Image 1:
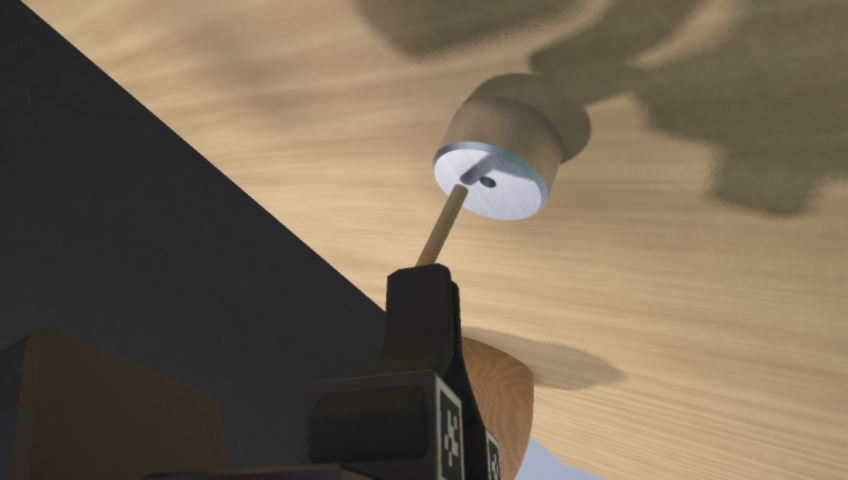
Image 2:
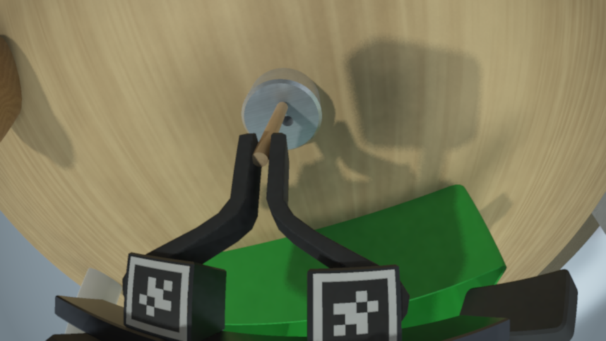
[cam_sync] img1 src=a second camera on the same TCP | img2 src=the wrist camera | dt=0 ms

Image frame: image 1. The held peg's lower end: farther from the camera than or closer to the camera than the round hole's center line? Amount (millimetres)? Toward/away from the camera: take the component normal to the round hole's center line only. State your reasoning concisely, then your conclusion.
Image 1: tip at x=461, y=188, round hole at x=487, y=182
Image 2: tip at x=282, y=107, round hole at x=287, y=121
Let g be the gap along the axis, d the offset away from image 1's camera, and s the offset to the right in image 1
s ≈ -5.5 mm
In image 1 it looks 4.1 mm out along the axis: 0.83 g + 0.55 d + 0.02 s = 4.1
In image 2 it looks -2.5 mm across the axis (right is positive): -0.95 d - 0.3 s = -2.5
Solving: g = 2.2 mm, d = 4.4 mm
So: Farther, 4.4 mm

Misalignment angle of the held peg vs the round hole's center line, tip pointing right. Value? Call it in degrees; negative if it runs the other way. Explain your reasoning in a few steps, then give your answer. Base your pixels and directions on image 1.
Tip at x=461, y=188
20 mm back along its center line: x=429, y=255
If it were straight, that would be at x=432, y=254
The difference has a component of 2.3 px left
At about 4.13 px/mm, that's 2.3 / 4.13 = 0.6 mm
Its rear end leans asin(0.6 / 20) = 2° that way, so its tip points right
So: 2

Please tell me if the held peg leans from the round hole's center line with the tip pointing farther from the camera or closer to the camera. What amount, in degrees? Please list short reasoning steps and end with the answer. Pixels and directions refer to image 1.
If it were straight, the held peg would be seen about 58° from end-on
It's seen about 64° from end-on
Its rear end leans 64 - 58 = 6° farther from the camera, so its tip points closer to the camera
So: Closer, 6°
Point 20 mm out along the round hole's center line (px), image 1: x=459, y=249
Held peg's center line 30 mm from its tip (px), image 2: x=263, y=150
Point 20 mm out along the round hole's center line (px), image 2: x=283, y=151
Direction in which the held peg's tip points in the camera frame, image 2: [0.07, -0.59, 0.80]
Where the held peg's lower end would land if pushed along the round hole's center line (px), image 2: x=282, y=104
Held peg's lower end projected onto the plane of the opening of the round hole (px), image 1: x=464, y=182

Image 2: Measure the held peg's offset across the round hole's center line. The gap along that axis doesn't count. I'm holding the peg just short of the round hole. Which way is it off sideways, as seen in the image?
Left.

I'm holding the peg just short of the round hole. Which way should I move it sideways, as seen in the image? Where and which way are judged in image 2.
Right.
